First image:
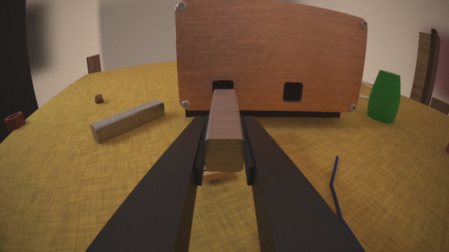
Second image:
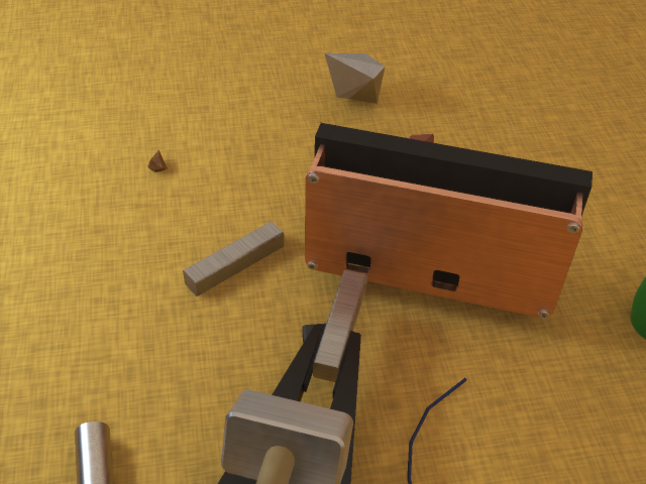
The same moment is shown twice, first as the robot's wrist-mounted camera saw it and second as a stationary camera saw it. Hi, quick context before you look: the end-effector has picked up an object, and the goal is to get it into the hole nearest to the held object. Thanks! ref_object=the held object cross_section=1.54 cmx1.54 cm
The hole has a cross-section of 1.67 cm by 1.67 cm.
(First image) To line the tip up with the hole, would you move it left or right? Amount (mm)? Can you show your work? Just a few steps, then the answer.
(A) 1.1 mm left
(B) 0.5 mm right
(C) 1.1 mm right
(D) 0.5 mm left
Tip at (224, 99), hole at (223, 90)
Gap along the axis ≈ 12.0 mm
Pushed straight in, it lands at (224, 94)
Its miss has a component of 1.4 px right
Scale that way ≈ 1.28 px/mm
Offset = 1.4 / 1.28 = 1.1 mm
Final answer: A
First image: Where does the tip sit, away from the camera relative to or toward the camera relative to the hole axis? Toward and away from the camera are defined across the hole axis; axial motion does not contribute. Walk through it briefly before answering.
The first image: tip at (224, 99), hole at (223, 90)
The second image: tip at (355, 279), hole at (357, 262)
Let g be the gap along the axis, d the offset away from the first image's camera, and s the offset to the right in the first image
s ≈ 1.1 mm
In the first image it looks 6.2 mm out along the axis: 0.26 g + 0.97 d - 0.01 s = 6.2
In the second image it looks 11.0 mm out along the axis: 0.75 g + 0.65 d - 0.09 s = 11.0
Solving: g = 12.0 mm, d = 3.2 mm
Final answer: Away
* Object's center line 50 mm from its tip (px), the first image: (224, 129)
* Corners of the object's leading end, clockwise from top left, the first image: (213, 89), (235, 89), (234, 109), (214, 109)
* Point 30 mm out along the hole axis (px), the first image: (222, 102)
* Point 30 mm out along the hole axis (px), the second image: (346, 297)
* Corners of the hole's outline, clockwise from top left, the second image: (345, 251), (371, 256), (369, 273), (344, 268)
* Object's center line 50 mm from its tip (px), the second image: (335, 341)
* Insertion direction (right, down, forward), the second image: [0.26, -0.70, 0.66]
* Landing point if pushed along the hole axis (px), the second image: (359, 266)
